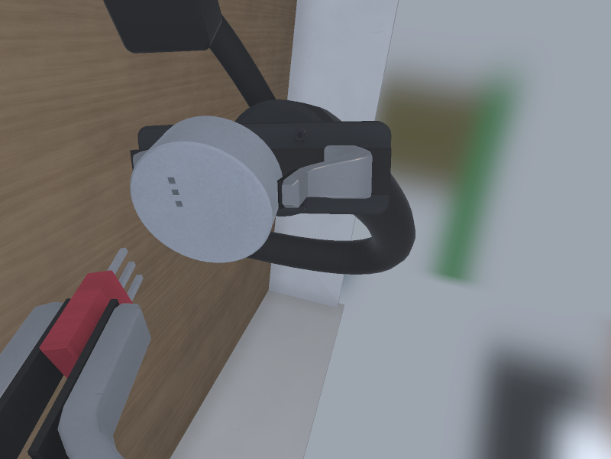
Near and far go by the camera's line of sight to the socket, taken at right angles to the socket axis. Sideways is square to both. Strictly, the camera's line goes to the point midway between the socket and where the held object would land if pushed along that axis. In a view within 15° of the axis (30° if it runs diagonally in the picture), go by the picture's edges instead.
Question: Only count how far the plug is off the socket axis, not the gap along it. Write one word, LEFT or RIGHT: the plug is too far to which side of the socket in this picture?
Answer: RIGHT

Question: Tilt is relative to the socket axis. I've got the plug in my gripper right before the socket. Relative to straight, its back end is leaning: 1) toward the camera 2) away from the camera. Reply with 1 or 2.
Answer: 1

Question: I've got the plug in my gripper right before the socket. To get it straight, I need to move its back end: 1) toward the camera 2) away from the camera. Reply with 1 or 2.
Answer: 2

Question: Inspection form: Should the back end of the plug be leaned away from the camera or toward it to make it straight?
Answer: The back end should be leaned 5° away from the camera.

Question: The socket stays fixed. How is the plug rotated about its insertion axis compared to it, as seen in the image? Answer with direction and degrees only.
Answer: counterclockwise 6 degrees

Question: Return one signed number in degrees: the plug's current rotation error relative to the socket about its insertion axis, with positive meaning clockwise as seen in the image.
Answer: -6

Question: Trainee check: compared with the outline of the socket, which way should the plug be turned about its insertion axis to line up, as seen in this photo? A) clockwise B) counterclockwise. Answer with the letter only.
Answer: A

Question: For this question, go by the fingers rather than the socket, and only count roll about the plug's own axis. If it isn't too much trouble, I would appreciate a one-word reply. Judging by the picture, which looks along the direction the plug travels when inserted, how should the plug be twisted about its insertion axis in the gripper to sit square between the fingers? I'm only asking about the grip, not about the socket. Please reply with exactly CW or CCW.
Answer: CW

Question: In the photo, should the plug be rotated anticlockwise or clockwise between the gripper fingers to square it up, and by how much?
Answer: It should be rotated 11° clockwise between the fingers.

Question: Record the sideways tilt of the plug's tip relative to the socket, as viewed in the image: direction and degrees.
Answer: Left, 5°

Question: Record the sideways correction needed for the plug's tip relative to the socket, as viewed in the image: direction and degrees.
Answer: Right, 5°

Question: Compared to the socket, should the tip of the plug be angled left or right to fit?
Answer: Right.

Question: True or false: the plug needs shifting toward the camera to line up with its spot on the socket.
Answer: False

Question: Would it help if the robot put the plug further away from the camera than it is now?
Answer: Yes

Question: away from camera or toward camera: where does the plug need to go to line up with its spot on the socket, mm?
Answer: away from camera, 4.1 mm
